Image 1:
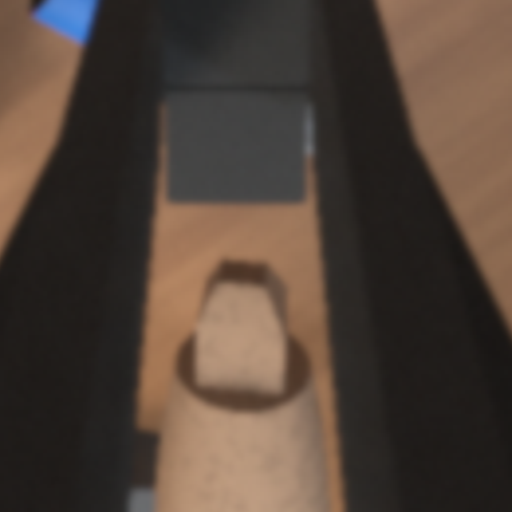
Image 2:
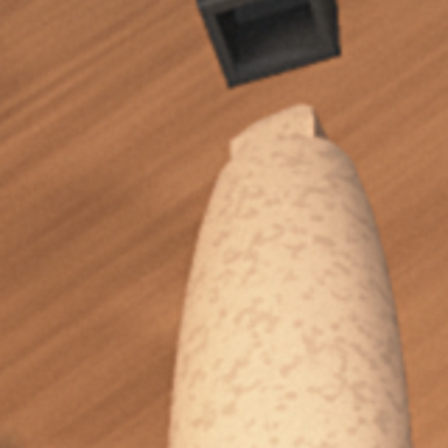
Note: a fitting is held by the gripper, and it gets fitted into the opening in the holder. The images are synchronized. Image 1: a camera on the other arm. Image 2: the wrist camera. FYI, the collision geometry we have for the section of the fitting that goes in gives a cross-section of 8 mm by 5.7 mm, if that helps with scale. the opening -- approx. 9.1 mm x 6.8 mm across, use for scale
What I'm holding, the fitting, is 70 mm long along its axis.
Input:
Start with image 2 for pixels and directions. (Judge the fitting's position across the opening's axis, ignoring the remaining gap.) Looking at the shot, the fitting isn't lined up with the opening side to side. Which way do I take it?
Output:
Left

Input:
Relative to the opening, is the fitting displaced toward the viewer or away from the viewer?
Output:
Away from the viewer

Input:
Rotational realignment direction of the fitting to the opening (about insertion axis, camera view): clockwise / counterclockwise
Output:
clockwise

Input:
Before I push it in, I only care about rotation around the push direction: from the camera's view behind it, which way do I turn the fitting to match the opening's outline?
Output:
Clockwise

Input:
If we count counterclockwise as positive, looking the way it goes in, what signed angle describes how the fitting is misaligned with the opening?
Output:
7°
